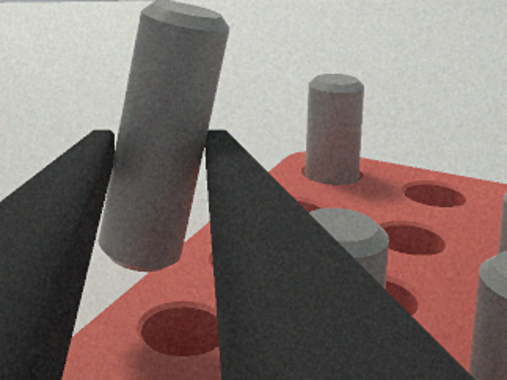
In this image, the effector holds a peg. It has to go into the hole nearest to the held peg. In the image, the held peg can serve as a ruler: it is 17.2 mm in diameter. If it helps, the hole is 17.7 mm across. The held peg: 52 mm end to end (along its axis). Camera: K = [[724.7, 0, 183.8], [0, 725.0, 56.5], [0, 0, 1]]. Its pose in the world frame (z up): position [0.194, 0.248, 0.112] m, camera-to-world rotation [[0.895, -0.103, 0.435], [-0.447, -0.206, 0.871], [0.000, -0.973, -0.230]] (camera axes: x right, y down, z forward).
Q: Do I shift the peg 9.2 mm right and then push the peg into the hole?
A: No. Tilt the peg's tail end 11° left, pivoting on its leading end. Then make that move, and slide it straight in.
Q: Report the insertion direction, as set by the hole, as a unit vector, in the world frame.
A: [0.00, 0.00, -1.00]
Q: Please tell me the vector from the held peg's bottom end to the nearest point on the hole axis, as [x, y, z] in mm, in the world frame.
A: [8.4, -3.8, 0.0]
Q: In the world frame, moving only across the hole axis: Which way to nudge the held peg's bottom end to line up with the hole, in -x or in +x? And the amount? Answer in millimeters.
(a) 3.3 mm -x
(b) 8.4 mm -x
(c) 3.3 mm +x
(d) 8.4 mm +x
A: d
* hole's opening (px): (183, 326)
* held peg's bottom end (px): (138, 254)
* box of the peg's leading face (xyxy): [106, 238, 169, 272]
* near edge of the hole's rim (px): (184, 353)
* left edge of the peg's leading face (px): (106, 249)
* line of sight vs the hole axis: 56°
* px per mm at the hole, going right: 4.8
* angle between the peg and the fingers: 89°
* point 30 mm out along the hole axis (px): (183, 193)
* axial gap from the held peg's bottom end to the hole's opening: 16.8 mm
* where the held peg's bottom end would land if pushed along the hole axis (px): (139, 328)
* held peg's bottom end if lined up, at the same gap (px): (183, 253)
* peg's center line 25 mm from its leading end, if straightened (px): (136, 138)
